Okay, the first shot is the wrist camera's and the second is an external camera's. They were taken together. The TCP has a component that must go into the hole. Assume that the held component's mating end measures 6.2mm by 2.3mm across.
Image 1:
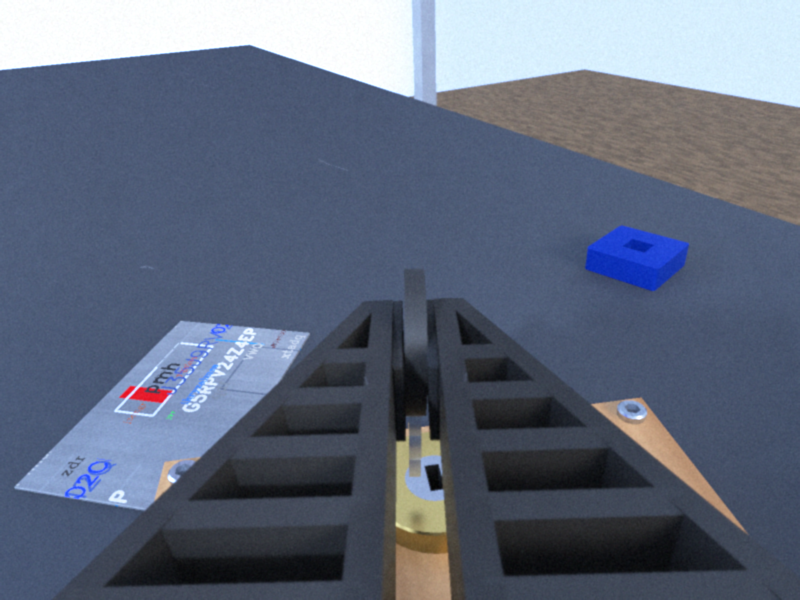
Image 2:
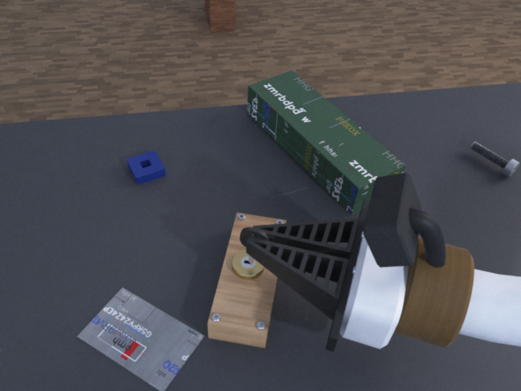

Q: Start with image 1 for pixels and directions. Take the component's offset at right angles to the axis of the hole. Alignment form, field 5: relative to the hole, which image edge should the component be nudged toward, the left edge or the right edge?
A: Right edge
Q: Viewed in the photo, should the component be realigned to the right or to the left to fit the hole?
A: Right
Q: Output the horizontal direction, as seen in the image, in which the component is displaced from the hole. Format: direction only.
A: left
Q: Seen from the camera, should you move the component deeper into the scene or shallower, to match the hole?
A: Deeper
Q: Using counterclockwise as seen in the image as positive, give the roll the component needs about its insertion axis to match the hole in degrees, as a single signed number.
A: 9
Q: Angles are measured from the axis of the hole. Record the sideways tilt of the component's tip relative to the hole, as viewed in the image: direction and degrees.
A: Left, 2°
